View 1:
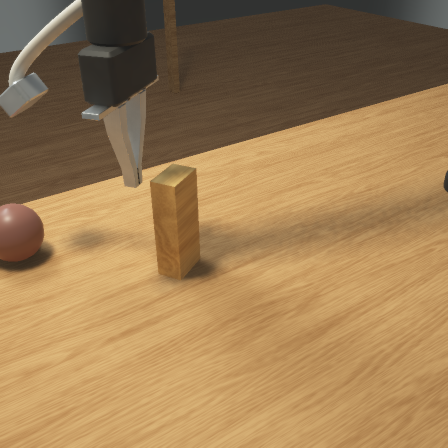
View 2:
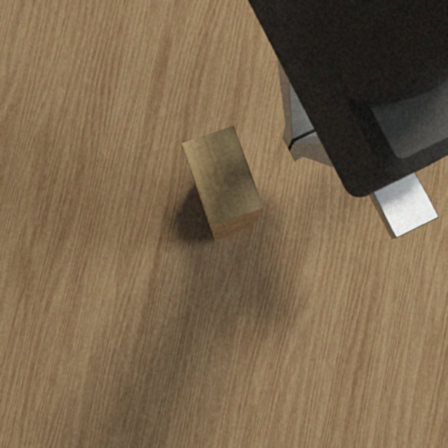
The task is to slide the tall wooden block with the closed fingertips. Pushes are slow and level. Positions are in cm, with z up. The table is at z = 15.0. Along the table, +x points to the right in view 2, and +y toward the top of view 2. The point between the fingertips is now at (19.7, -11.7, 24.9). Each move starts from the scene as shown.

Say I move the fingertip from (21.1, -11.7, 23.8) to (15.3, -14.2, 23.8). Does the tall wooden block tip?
Yes.

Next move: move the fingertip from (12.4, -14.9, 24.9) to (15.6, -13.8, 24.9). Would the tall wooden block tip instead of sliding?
Yes.

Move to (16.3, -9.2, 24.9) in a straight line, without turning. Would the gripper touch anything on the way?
No.

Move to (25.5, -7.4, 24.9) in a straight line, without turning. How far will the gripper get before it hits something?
All the way
